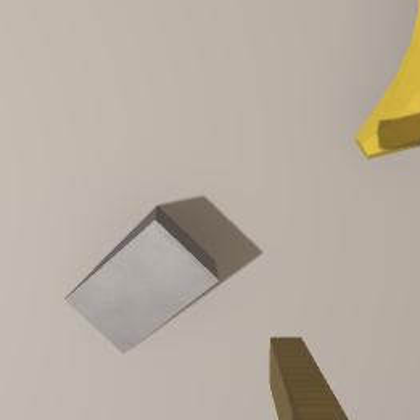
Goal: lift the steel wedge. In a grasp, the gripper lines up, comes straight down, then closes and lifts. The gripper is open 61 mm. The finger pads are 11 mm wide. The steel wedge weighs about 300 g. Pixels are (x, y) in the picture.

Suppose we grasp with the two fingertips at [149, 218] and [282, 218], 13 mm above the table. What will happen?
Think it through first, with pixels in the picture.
Way in: a finger hits the steel wedge at [148, 225].
Answer: A finger hits the steel wedge on the way in.
